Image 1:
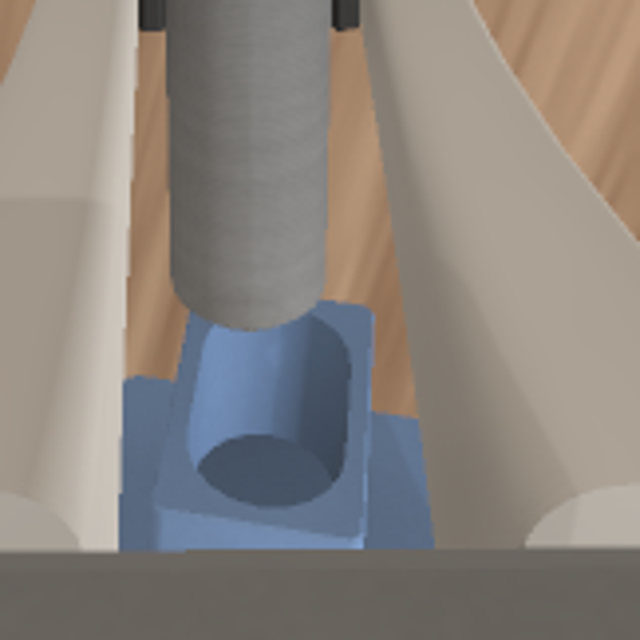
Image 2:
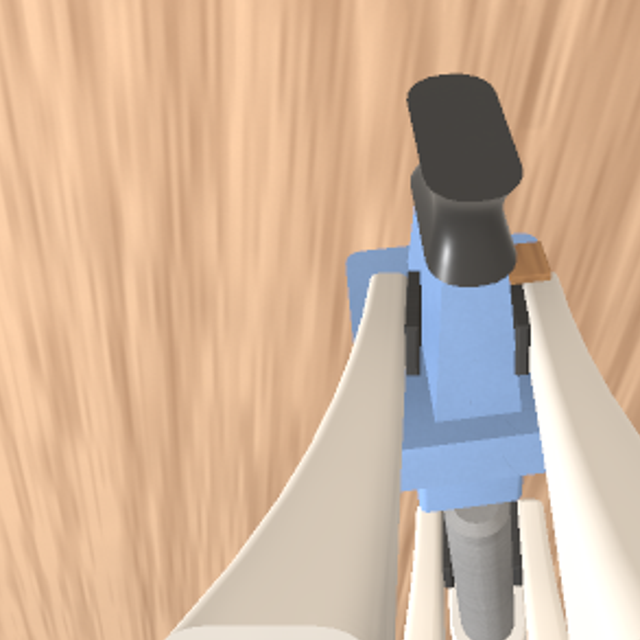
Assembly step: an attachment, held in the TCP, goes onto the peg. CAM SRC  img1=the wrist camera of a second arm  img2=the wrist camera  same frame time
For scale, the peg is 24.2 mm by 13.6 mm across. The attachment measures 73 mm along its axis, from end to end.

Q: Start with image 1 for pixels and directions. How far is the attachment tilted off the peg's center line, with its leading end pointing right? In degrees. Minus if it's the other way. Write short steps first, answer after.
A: Leading end at [271, 398]
10 mm back along its center line: [264, 478]
If it were straight, that would be at [271, 481]
The difference has a component of 7.2 px left
At about 10.37 px/mm, that's 7.2 / 10.37 = 0.7 mm
Its rear end leans asin(0.7 / 10) = 4° that way, so its leading end points right
Answer: +4
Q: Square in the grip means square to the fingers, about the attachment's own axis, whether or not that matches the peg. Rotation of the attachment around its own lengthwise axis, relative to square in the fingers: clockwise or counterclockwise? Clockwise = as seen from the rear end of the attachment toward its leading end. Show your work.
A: Across its leading end, its midline runs from [174, 383] to [370, 413]
Square in the fingers, that would run from [173, 393] to [369, 402]
So it's rolled about 8° counterclockwise
Answer: Counterclockwise
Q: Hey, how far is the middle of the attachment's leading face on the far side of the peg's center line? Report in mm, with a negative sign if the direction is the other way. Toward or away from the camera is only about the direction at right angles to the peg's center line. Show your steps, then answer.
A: Image 1: leading end at [271, 398], peg at [246, 254]
Image 2: leading end at [458, 437], peg at [474, 476]
Let g be the gap along the axis, d the offset away from image 1's camera, and s the offset to the right in image 1
s ≈ 2.4 mm
In image 1 it looks 12.8 mm out along the axis: 0.79 g - 0.62 d + 0.01 s = 12.8
In image 2 it looks 7.4 mm out along the axis: 0.48 g + 0.88 d = 7.4
Solving: g = 15.9 mm, d = -0.3 mm
Answer: -0.3
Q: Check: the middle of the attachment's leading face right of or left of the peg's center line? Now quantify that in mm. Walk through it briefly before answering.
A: Leading end at [271, 398], peg at [246, 254]
Gap along the axis ≈ 16.0 mm
Pushed straight on, it lands at [272, 257]
Its miss has a component of 26.4 px right
Scale that way ≈ 10.98 px/mm
Offset = 26.4 / 10.98 = 2.4 mm
Answer: Right, 2.4 mm
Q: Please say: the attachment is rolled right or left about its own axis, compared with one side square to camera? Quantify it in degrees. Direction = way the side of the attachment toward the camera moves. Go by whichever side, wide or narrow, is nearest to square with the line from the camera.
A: Left, 1°
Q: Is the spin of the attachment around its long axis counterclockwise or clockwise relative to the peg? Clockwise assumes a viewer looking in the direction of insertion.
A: Counterclockwise
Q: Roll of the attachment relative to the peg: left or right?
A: Left
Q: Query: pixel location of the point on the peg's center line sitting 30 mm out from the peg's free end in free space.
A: [246, 509]
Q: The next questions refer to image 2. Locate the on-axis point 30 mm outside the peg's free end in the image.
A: [466, 393]
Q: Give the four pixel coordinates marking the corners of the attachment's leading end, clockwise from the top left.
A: [401, 381], [491, 370], [522, 500], [420, 514]
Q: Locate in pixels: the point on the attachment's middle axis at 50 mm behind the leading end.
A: [460, 253]
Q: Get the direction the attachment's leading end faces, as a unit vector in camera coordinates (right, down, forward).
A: [0.03, 0.73, 0.68]
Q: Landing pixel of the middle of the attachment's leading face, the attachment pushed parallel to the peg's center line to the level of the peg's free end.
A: [463, 479]
